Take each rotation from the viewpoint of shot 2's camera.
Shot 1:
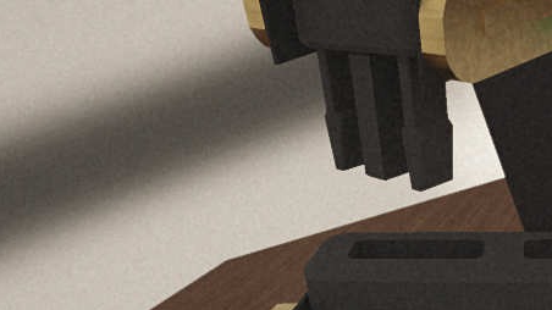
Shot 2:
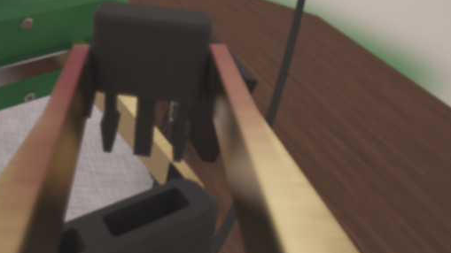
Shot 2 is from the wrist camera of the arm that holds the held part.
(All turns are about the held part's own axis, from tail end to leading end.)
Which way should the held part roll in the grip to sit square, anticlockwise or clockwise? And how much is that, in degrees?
7° anticlockwise
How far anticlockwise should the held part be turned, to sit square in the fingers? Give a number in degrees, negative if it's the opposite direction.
7
